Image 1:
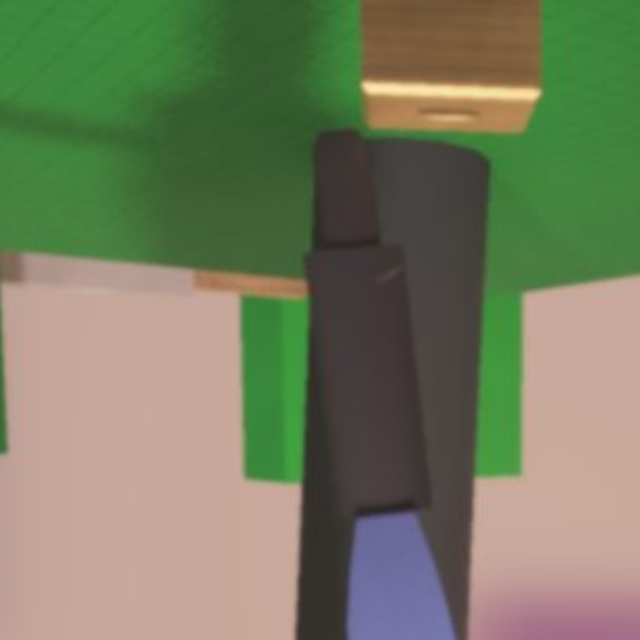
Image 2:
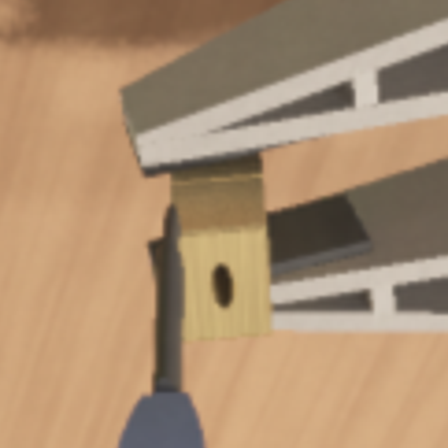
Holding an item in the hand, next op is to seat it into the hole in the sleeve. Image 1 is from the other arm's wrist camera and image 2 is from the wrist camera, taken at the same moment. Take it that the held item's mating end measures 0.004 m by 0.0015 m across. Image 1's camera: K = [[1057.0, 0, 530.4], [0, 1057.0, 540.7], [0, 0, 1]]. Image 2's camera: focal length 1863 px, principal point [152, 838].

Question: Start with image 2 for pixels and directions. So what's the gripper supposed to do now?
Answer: Tilt the item's back end 6.0° toward the camera, pivoting on its tip. Move the item 4.4 mm right and 7.1 mm away from the camera. Then guide it straight in.
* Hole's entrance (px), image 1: [448, 113]
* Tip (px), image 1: [338, 131]
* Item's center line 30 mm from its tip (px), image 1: [391, 558]
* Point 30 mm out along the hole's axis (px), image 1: [453, 564]
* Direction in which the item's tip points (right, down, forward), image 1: [-0.10, -0.98, -0.14]
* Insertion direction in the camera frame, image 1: [0.00, -0.99, -0.11]
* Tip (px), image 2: [172, 216]
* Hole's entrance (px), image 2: [222, 286]
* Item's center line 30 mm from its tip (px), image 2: [166, 441]
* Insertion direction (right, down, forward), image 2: [0.01, -0.72, 0.69]
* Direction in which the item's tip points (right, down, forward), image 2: [0.02, -0.79, 0.61]
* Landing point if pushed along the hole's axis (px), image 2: [172, 215]
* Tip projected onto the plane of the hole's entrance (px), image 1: [338, 126]
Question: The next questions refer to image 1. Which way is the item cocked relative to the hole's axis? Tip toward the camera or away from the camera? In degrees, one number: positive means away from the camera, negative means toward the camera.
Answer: -1.5
